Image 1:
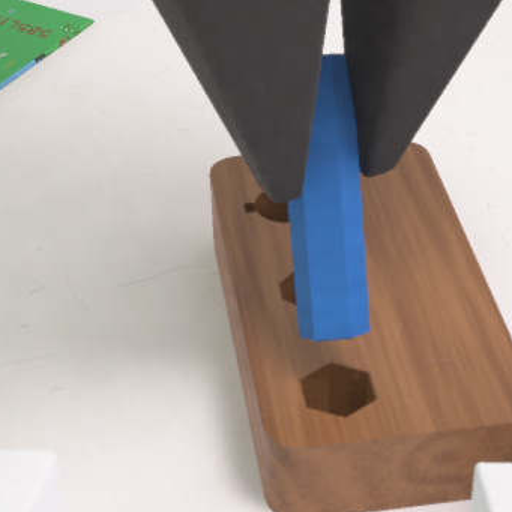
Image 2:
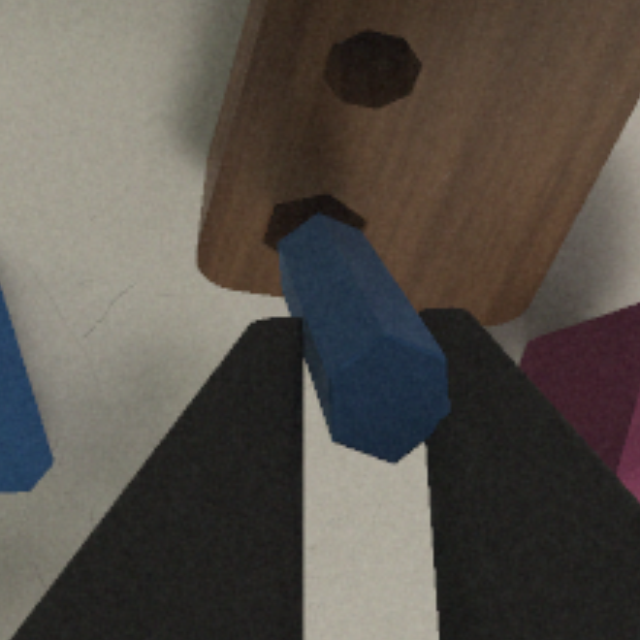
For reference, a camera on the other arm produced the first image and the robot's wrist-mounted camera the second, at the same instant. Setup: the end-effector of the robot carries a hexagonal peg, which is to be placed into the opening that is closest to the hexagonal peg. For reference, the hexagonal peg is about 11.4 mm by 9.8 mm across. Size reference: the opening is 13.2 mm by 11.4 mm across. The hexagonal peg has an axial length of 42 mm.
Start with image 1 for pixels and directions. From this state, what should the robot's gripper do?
Tilt the hexagonal peg's tail end 6 degrees right and 31 degrees toward the camera, pivoting on its tip. Roll it 17 degrees clockwise, as seen from its tail end. Move the hexagonal peg 1 mm right and 4 mm toward the camera. Then push it straight in.
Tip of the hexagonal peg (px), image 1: (334, 335)
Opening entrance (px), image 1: (337, 388)
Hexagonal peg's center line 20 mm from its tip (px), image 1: (324, 206)
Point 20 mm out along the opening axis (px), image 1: (341, 290)
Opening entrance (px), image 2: (313, 232)
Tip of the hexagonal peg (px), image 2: (321, 259)
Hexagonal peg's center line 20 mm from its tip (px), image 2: (348, 314)
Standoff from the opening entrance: 8 mm
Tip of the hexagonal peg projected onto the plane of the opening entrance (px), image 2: (321, 211)
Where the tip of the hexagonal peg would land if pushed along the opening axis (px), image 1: (333, 372)
